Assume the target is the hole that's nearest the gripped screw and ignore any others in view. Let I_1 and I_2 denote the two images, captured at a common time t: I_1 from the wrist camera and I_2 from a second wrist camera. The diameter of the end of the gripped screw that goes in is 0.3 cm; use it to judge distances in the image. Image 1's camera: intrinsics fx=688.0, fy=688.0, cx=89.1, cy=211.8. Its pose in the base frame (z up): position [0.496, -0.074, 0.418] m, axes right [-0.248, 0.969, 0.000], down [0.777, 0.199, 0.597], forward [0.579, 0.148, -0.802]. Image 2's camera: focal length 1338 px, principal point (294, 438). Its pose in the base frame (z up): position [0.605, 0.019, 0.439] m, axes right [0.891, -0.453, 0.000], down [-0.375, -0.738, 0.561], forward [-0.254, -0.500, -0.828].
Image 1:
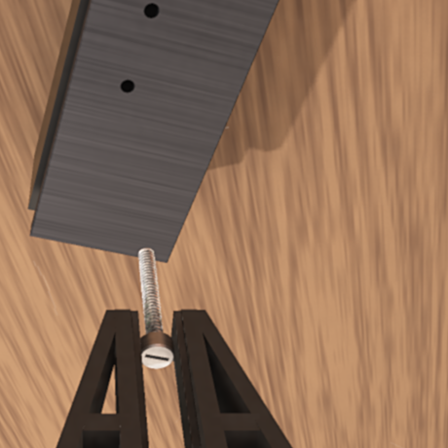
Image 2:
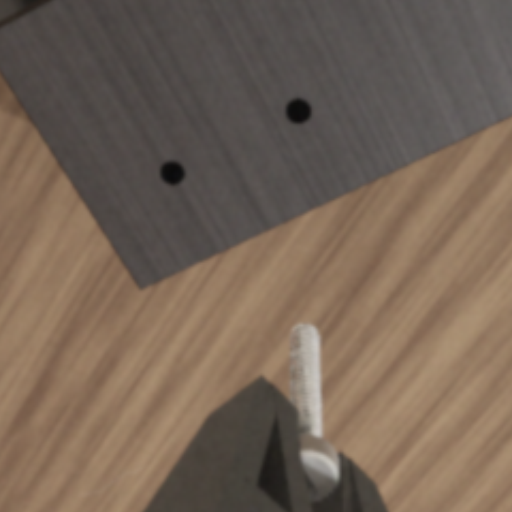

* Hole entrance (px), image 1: (127, 86)
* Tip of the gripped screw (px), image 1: (146, 253)
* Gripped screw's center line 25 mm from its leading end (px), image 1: (156, 355)
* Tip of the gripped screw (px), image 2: (304, 335)
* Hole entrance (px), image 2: (298, 111)
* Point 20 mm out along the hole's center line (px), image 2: (298, 165)
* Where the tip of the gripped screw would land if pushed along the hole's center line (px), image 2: (301, 104)
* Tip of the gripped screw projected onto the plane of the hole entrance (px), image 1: (129, 89)
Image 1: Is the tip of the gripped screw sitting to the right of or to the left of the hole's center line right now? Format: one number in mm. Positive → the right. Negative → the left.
0
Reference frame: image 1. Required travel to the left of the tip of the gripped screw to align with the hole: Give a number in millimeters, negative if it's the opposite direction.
0
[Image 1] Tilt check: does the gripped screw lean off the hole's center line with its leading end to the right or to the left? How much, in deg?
0°
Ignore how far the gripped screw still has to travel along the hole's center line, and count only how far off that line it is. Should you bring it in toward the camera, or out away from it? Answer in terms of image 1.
In toward the camera
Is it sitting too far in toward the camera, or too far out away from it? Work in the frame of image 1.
Too far out away from it
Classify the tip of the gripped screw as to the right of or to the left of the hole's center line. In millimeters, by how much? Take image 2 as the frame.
0 mm
